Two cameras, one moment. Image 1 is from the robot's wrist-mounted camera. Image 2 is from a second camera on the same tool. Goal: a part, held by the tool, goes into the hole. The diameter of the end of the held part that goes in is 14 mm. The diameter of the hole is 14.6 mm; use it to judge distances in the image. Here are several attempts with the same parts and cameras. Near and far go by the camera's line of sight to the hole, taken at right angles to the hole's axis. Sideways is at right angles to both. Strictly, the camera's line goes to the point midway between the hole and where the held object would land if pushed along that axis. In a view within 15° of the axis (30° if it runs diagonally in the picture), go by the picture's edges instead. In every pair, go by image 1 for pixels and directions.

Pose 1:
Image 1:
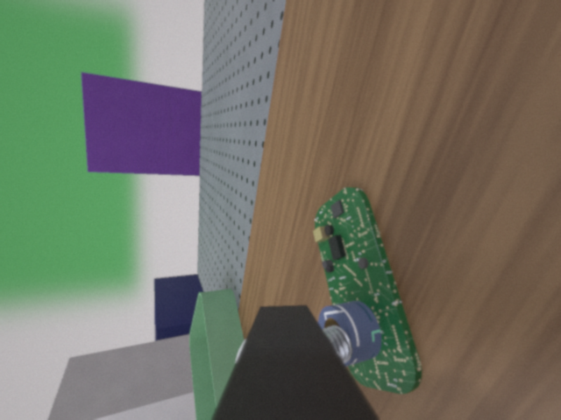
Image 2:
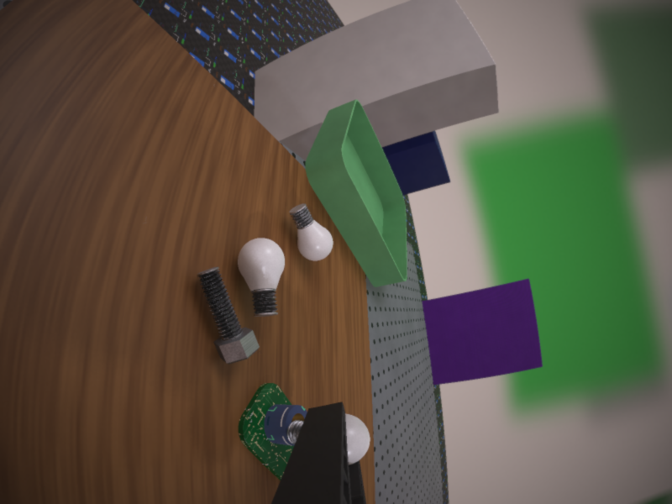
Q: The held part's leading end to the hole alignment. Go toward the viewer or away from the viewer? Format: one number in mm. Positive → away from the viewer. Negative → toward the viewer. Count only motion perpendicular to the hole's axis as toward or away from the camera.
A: 6.0

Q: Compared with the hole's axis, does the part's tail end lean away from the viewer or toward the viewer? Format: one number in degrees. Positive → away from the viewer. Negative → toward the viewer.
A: -7
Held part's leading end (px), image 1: (339, 343)

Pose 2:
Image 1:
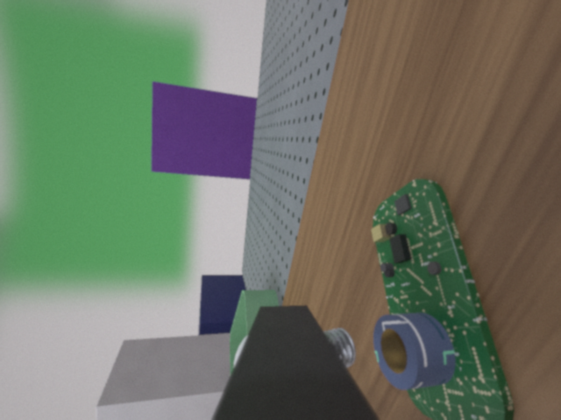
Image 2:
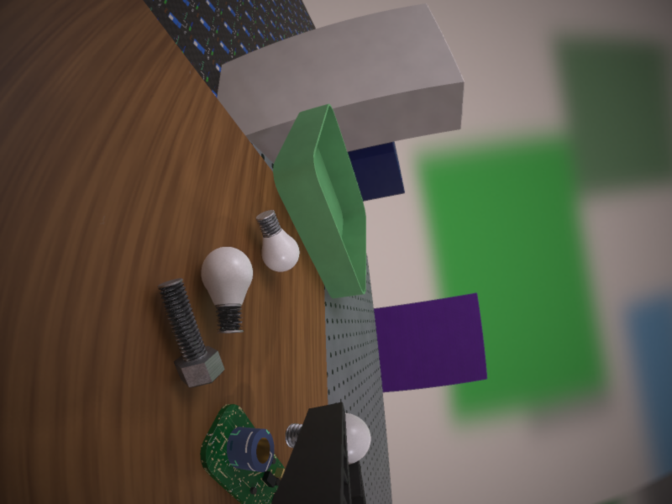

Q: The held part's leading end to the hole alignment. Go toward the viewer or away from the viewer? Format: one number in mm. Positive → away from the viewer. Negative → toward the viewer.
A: -12.1

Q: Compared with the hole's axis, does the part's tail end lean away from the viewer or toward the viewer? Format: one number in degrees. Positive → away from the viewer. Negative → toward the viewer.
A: -7
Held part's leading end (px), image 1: (345, 346)

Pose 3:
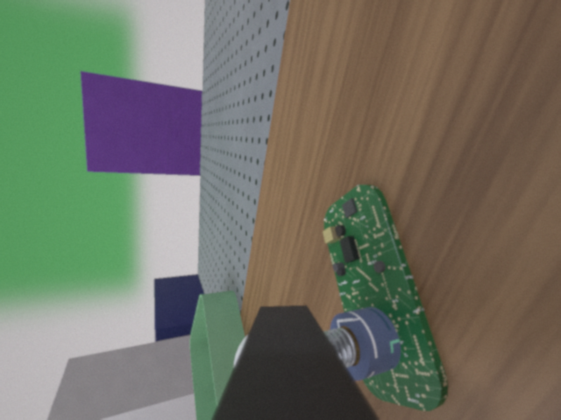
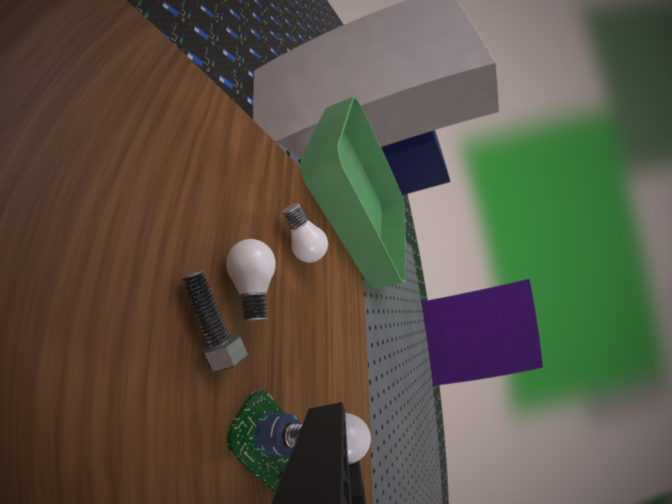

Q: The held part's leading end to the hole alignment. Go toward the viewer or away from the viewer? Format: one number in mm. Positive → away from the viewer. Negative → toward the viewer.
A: 0.0

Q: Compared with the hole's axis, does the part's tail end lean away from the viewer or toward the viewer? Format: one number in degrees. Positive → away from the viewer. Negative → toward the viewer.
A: 0
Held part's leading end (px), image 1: (345, 346)

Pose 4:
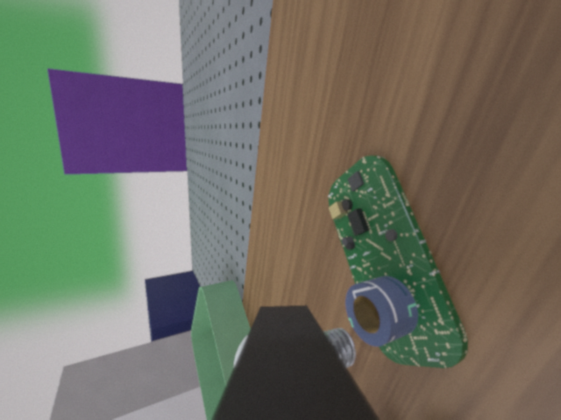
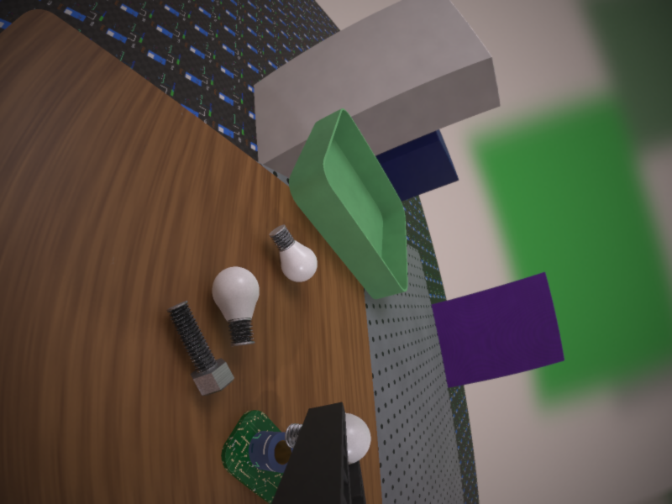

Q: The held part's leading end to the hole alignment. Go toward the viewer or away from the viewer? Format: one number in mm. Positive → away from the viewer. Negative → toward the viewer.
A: -7.7

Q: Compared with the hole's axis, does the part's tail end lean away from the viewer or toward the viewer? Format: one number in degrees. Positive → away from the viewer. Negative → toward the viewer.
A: 0
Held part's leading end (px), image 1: (345, 346)
